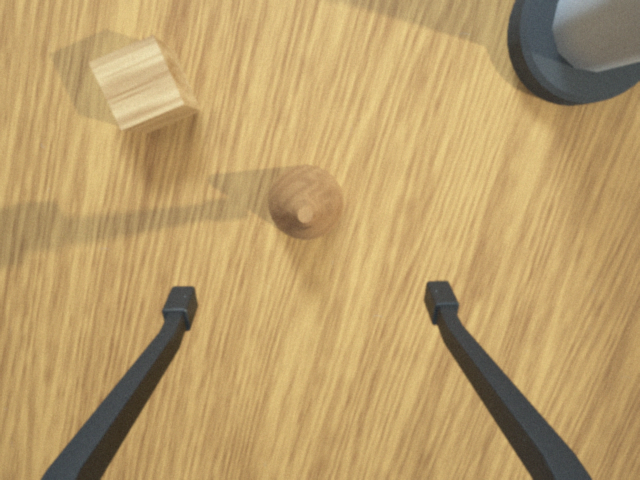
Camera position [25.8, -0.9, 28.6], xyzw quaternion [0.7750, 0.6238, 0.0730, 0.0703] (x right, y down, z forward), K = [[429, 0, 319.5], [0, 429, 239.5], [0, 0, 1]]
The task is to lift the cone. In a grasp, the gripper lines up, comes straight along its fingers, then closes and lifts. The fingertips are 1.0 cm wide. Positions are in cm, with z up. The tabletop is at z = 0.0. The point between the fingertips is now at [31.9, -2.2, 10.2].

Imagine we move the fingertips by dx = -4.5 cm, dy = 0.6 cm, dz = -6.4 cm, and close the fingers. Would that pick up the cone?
No.

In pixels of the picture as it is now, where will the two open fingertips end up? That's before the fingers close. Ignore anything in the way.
[214, 183] and [392, 180]

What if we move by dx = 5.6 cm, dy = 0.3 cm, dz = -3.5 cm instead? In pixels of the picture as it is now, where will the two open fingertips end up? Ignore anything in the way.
[246, 368] and [430, 363]

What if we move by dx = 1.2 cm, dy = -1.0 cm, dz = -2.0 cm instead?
[194, 309] and [398, 305]
